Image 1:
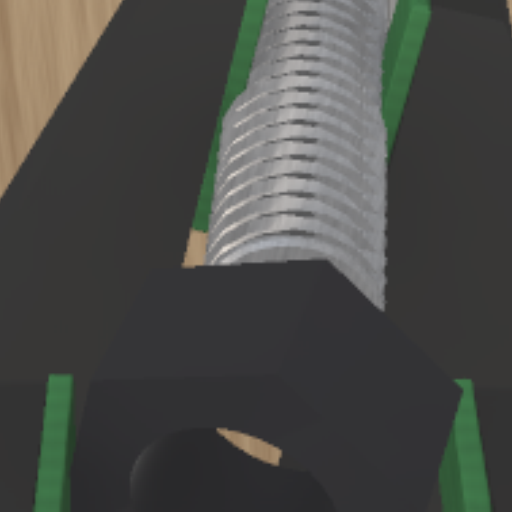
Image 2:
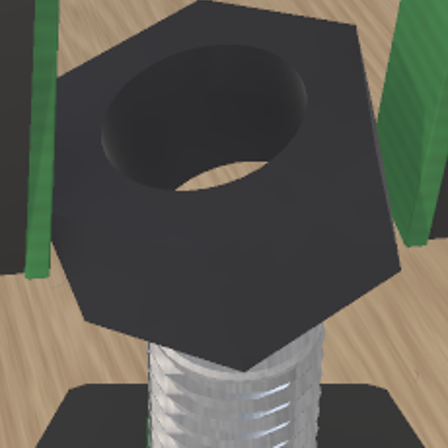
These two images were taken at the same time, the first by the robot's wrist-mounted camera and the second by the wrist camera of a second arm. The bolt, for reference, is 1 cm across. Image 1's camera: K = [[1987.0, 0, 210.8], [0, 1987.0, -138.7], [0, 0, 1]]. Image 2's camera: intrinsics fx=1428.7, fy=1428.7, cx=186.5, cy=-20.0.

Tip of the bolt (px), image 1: (291, 314)
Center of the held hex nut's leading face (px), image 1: (286, 391)
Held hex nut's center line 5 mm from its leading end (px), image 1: (257, 461)
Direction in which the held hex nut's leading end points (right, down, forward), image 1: [0.31, -0.45, 0.84]
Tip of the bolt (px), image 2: (235, 307)
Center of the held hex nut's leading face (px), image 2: (238, 231)
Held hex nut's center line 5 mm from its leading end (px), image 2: (218, 164)
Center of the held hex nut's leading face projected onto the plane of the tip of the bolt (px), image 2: (236, 306)
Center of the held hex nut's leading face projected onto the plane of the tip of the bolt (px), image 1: (292, 314)
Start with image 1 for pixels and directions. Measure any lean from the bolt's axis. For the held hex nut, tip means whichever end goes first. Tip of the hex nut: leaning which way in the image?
Right
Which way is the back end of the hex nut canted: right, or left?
It's canted left.
